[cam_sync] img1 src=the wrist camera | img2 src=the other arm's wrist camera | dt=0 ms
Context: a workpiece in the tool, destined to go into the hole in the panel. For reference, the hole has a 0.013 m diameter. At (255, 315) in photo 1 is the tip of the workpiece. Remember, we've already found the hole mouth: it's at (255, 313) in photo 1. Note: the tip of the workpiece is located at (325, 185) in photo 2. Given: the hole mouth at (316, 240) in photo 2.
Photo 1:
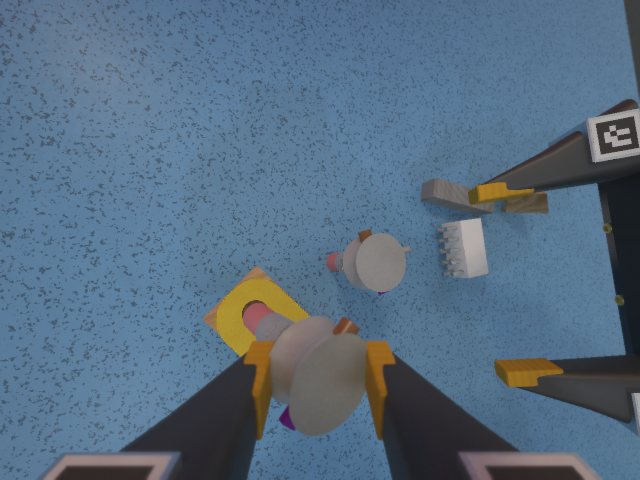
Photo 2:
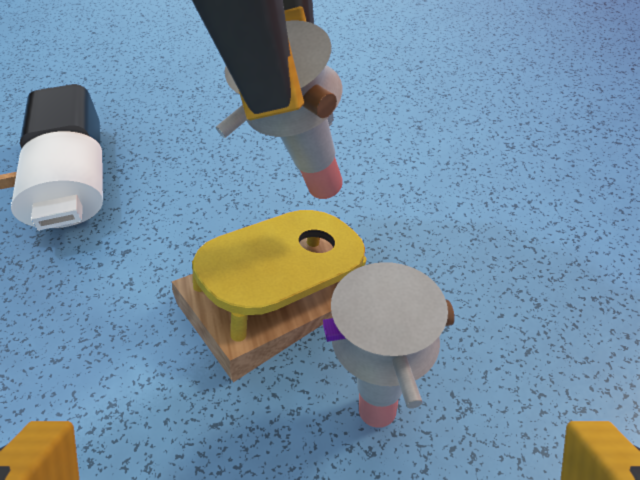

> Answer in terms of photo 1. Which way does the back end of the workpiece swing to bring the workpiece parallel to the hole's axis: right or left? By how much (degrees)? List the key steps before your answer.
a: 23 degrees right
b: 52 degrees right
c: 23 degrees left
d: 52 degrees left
Tip at (255, 315)
50 mm back along its center line: (330, 379)
If it were straight, that would be at (257, 327)
The difference has a component of 77.0 px right
At about 3.99 px/mm, that's 77.0 / 3.99 = 19.3 mm
Its back end leans asin(19.3 / 50) = 23° that way, so its tip points left
=> c
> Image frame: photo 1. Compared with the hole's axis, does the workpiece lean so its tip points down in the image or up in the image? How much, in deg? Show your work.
Tip at (255, 315)
50 mm back along its center line: (330, 379)
If it were straight, that would be at (257, 327)
The difference has a component of 60.4 px down in the image
At about 4.25 px/mm, that's 60.4 / 4.25 = 14.2 mm
Its back end leans asin(14.2 / 50) = 16° that way, so its tip points up in the image
=> Up, 16 degrees
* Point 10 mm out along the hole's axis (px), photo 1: (255, 314)
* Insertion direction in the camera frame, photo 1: [-0.23, 0.18, 0.95]
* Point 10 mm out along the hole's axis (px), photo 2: (320, 218)
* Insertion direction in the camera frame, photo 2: [-0.12, 0.77, 0.62]
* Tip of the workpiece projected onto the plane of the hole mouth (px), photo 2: (316, 241)
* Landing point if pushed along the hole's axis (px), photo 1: (255, 313)
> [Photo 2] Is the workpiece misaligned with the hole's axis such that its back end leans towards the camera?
Yes
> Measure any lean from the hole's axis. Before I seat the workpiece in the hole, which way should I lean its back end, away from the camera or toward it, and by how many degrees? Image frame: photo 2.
Away from the camera, by 22 degrees.
